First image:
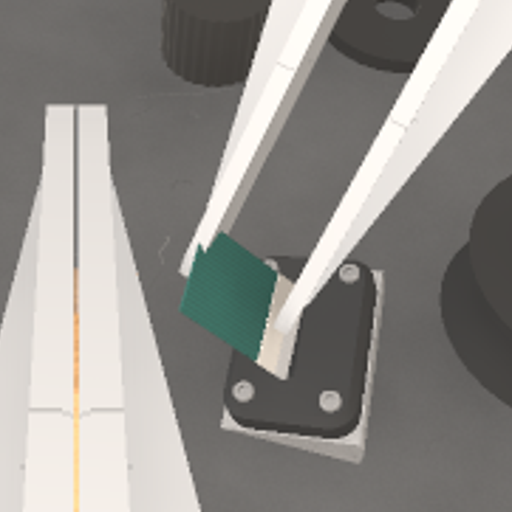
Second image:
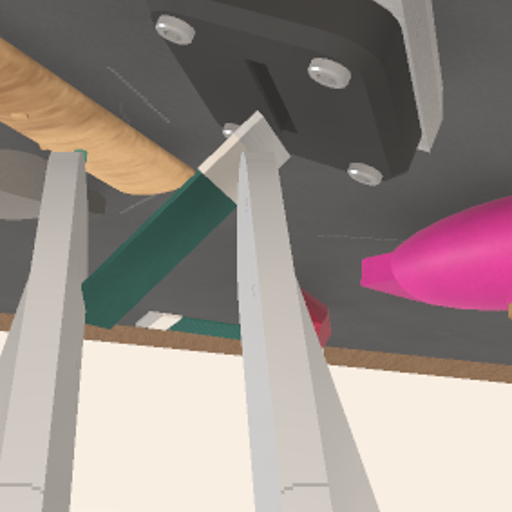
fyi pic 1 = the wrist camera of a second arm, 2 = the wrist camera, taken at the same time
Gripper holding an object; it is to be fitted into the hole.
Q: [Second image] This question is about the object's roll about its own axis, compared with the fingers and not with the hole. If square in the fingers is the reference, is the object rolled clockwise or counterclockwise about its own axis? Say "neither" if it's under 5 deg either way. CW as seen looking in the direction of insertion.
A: Counterclockwise
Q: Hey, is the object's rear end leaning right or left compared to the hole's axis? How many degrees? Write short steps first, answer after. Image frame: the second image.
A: Tip at (275, 135)
30 mm back along its center line: (111, 294)
If it were straight, that would be at (184, 348)
The difference has a component of 90.5 px left
At about 7.78 px/mm, that's 90.5 / 7.78 = 11.6 mm
Its rear end leans asin(11.6 / 30) = 23° that way, so its tip points right
Answer: Left, 23 deg
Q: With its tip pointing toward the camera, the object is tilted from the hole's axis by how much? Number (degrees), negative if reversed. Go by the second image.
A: 13
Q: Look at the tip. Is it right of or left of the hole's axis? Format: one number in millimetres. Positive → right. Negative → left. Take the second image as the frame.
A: 1.9
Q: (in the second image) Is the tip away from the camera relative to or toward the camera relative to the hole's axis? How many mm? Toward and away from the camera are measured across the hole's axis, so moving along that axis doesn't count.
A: Away, 2.8 mm
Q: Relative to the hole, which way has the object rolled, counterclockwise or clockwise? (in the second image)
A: Clockwise
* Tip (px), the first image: (294, 335)
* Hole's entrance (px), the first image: (295, 330)
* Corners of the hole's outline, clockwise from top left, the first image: (298, 288), (307, 289), (292, 375), (282, 374)
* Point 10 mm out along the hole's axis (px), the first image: (287, 308)
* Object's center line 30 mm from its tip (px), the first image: (209, 275)
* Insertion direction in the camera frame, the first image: [0.34, 0.64, 0.69]
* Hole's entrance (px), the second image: (273, 100)
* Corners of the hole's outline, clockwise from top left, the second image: (246, 59), (263, 64), (297, 136), (282, 131)
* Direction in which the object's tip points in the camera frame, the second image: [0.71, -0.70, -0.06]
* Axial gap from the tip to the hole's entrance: 3.4 mm
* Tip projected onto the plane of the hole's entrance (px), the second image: (284, 112)
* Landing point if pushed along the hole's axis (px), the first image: (297, 343)
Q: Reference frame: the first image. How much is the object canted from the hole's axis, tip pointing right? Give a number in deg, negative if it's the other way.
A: 25
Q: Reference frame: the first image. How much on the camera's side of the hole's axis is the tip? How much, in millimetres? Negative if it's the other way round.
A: 3.3
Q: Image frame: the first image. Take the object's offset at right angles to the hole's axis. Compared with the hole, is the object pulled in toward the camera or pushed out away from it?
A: Pulled in
